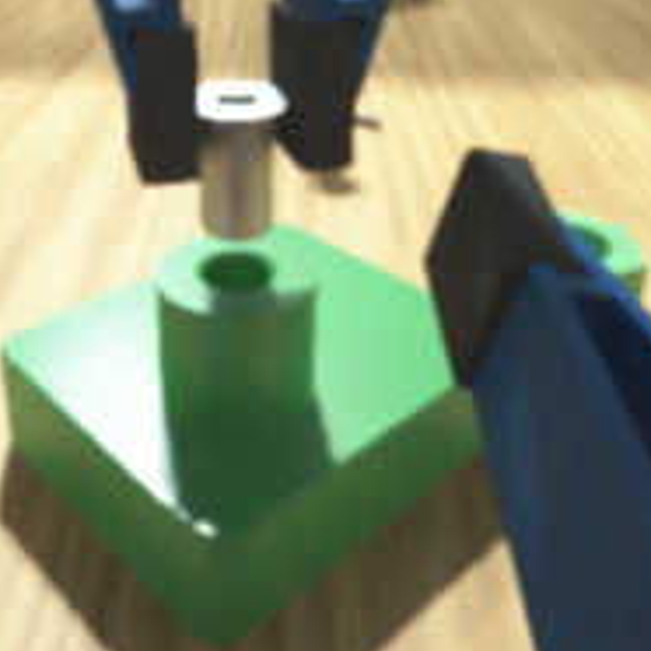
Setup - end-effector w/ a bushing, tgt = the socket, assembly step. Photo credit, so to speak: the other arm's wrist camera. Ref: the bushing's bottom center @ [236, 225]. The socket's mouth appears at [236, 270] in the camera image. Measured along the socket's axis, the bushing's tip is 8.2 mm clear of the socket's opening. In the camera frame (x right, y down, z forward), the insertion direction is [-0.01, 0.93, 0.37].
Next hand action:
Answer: It's lined up and straight, so push it straight in.
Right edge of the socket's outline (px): [273, 270]
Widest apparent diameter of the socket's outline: 73 px
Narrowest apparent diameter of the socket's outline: 37 px
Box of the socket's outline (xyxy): [200, 252, 272, 289]
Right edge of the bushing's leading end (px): [272, 225]
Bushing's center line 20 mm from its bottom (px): [236, 108]
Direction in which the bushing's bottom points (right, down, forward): [0.00, 0.93, 0.37]
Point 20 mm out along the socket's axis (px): [237, 158]
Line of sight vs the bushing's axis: 63 degrees
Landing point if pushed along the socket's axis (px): [236, 270]
